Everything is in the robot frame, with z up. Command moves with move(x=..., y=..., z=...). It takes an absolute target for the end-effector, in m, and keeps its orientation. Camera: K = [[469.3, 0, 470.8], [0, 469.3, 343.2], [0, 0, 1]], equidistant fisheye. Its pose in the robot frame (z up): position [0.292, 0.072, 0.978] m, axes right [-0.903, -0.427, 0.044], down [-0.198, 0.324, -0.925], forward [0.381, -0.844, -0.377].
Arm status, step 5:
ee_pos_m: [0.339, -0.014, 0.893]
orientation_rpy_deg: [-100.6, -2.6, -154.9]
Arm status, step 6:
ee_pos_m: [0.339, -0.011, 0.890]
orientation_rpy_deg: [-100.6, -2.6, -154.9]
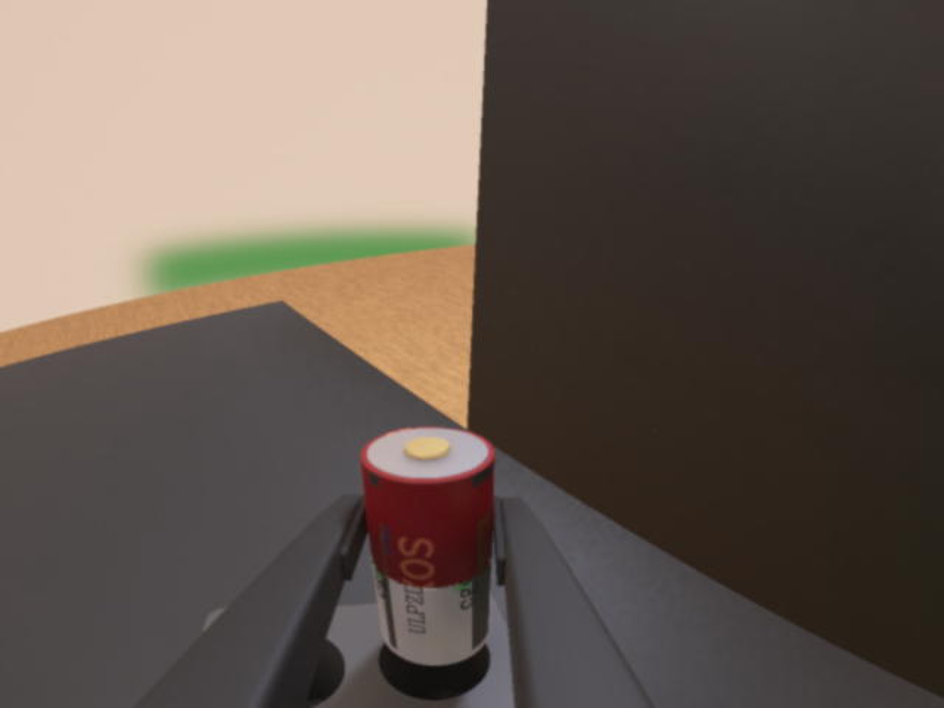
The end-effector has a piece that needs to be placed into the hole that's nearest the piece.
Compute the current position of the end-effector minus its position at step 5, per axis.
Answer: [0.000, 0.003, -0.003]
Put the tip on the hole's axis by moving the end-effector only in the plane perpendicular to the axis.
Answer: move(x=0.338, y=-0.007, z=0.891)
